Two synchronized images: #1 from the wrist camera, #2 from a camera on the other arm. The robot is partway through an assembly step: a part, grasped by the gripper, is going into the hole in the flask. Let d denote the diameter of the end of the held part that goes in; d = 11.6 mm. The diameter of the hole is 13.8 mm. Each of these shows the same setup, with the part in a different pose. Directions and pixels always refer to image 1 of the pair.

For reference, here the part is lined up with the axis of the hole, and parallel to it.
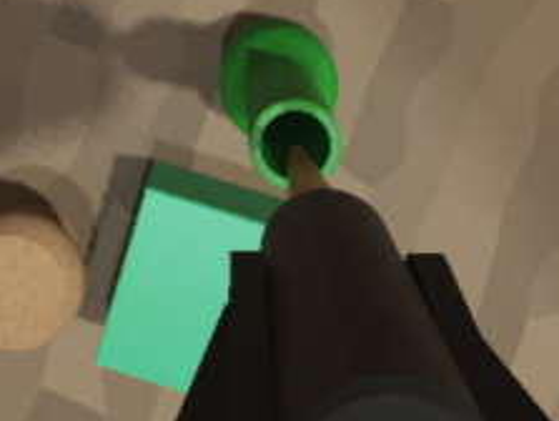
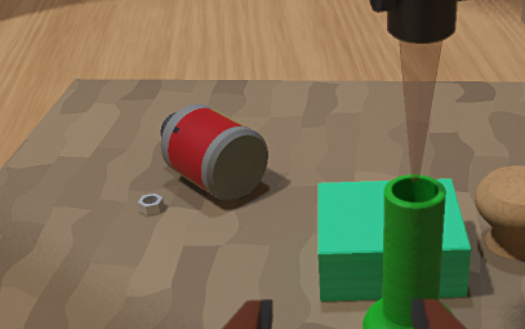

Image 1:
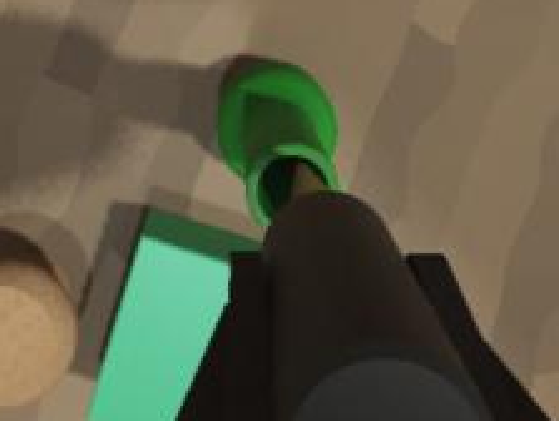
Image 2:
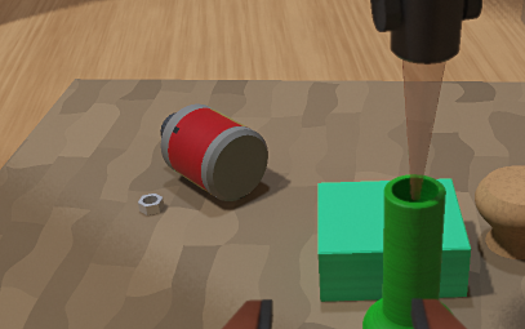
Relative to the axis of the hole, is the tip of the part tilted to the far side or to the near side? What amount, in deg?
0.9° to the far side
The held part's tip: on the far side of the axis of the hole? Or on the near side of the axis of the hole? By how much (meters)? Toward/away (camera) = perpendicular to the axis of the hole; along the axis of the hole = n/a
0.0036 m to the near side
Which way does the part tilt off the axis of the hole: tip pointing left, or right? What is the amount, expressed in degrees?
0.6° right

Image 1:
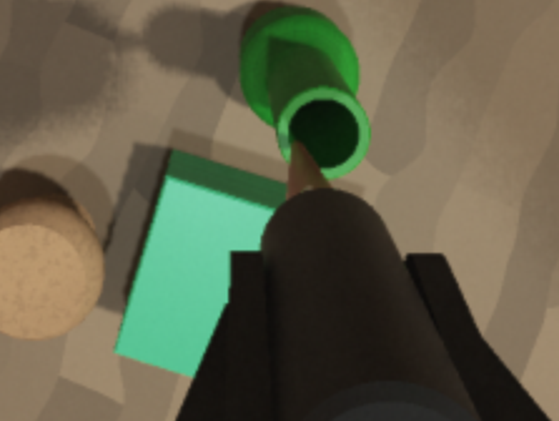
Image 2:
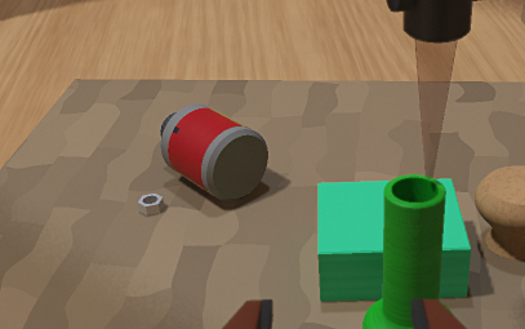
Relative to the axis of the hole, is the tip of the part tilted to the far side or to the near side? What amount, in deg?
0.0°
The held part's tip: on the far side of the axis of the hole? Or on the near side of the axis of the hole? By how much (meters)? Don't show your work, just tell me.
0.0002 m to the far side
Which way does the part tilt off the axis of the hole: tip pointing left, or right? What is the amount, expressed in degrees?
0.0°
